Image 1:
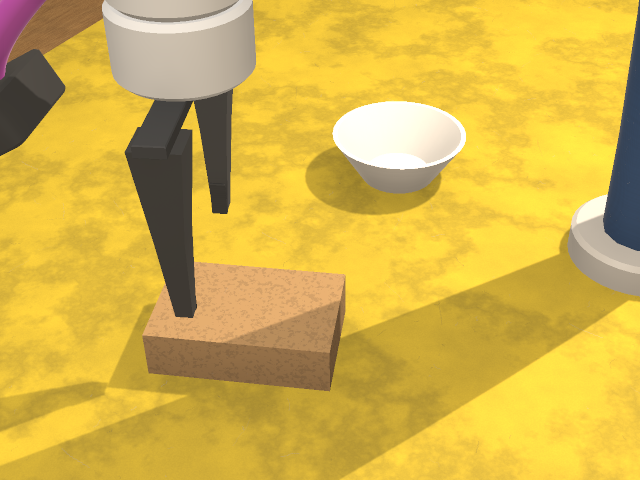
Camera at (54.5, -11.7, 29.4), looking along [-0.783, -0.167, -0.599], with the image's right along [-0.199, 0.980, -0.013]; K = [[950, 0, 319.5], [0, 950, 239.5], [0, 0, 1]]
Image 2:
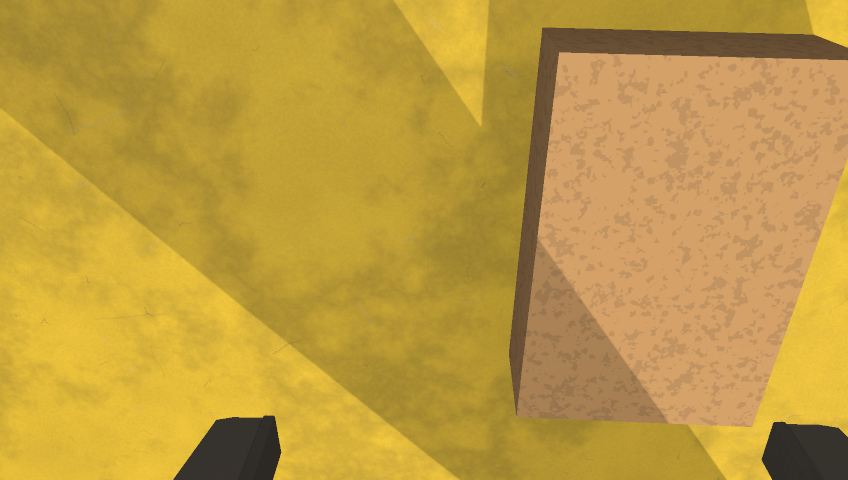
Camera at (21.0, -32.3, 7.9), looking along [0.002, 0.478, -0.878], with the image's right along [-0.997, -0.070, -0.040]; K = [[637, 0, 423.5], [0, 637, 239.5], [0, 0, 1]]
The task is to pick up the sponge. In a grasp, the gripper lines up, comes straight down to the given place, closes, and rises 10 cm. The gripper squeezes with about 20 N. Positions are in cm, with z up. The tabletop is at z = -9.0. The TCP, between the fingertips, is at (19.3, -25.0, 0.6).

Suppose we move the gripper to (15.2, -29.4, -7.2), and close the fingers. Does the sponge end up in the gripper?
Yes

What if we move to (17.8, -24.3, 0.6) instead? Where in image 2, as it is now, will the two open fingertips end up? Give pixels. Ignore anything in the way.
(373, 472) and (847, 479)

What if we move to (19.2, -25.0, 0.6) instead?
(288, 433) and (776, 440)

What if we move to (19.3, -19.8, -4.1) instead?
(330, 445) and (619, 450)

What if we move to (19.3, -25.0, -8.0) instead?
(353, 202) and (629, 201)

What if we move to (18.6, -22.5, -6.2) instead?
(371, 317) and (652, 318)

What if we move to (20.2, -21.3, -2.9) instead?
(283, 434) and (606, 439)
